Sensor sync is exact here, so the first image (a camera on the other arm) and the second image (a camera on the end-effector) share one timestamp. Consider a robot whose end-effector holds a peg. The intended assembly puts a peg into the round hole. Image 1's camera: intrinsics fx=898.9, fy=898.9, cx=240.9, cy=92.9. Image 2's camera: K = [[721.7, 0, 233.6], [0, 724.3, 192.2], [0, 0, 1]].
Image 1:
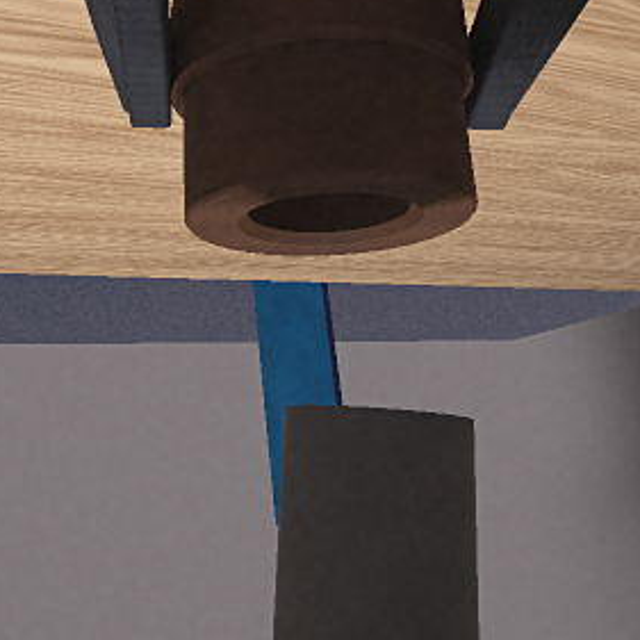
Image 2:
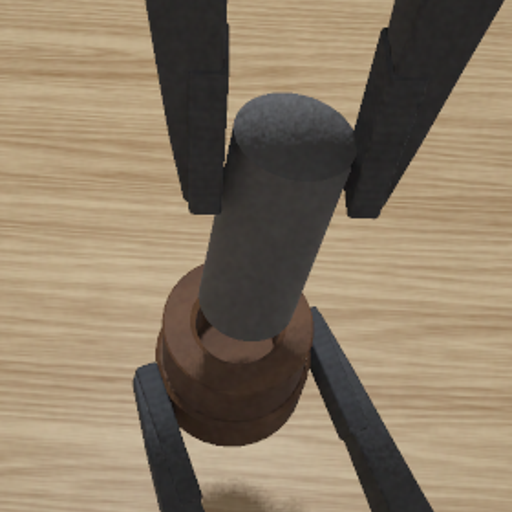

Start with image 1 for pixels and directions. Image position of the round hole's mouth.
(329, 221)
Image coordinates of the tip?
(377, 413)
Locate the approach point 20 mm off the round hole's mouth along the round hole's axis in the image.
(343, 413)
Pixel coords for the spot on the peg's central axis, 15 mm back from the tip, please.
(375, 592)
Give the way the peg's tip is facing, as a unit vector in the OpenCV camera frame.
[0.07, -0.92, 0.38]
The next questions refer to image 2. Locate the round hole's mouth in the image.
(238, 320)
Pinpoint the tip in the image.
(246, 298)
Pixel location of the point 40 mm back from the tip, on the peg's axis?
(293, 141)
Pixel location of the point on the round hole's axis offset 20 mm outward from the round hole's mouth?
(247, 271)
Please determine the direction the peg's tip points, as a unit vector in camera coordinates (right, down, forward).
[-0.15, 0.66, 0.74]
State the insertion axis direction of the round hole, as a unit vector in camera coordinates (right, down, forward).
[-0.08, 0.61, 0.79]
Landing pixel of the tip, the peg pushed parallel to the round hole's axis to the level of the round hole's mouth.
(237, 348)
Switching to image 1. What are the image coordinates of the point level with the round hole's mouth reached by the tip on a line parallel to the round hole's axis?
(359, 205)
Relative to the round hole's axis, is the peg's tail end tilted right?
no
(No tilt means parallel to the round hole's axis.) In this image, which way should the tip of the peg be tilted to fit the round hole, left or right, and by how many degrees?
Left, 6 degrees
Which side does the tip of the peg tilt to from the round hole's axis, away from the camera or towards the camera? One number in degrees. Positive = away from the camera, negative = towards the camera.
-1
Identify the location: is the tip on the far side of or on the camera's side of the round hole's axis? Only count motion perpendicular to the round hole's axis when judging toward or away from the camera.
camera's side
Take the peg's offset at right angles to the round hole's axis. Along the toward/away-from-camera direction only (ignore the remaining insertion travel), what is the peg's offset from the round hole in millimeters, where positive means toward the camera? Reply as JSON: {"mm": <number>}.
{"mm": 5.2}
